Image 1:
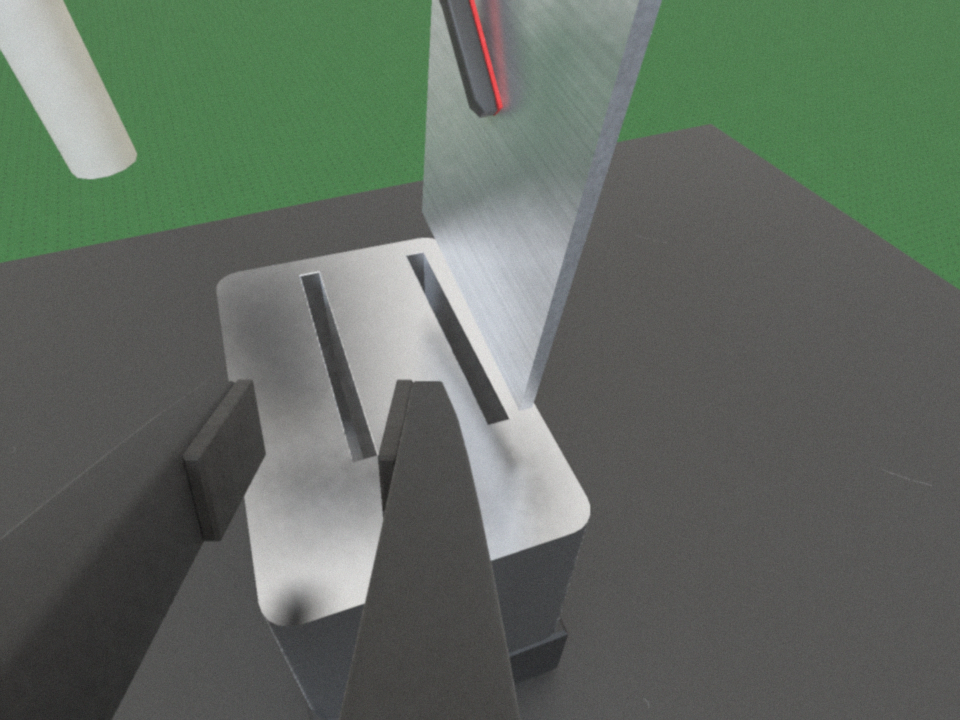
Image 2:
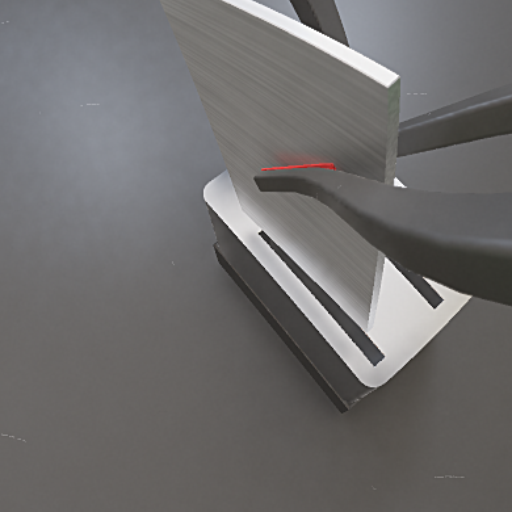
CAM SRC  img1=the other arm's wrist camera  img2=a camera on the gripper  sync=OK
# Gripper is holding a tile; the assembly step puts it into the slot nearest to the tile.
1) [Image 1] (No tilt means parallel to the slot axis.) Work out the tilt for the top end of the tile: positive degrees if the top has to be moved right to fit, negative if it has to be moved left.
-4.3°
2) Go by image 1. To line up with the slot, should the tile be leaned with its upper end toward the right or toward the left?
Its upper end should be leaned toward the left.
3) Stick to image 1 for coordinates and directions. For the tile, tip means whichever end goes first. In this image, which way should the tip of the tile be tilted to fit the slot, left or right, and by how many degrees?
Right, 4.3 degrees
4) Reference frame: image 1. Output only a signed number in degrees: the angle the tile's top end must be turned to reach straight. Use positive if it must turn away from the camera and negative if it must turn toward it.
7.1
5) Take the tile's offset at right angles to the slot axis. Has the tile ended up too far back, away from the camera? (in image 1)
No
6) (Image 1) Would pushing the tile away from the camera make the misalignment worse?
No
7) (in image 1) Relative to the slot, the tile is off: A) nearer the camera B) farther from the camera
A
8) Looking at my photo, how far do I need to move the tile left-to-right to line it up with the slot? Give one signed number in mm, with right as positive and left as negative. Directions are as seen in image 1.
-4.4 mm
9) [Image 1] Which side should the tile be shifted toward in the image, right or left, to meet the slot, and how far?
Left, 4.4 mm
